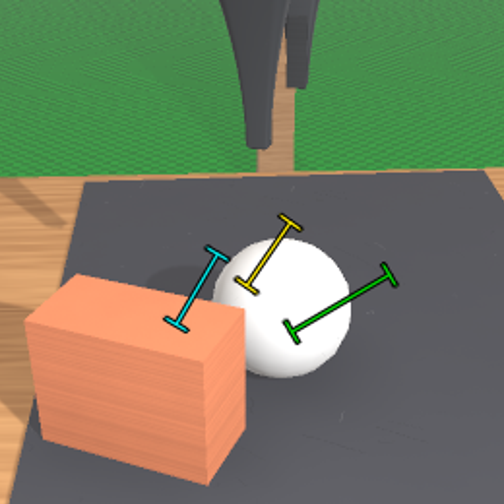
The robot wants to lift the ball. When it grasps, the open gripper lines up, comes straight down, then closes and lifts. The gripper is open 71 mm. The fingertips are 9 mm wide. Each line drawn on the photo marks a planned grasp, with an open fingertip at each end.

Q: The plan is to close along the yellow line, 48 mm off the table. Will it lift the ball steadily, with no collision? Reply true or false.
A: false
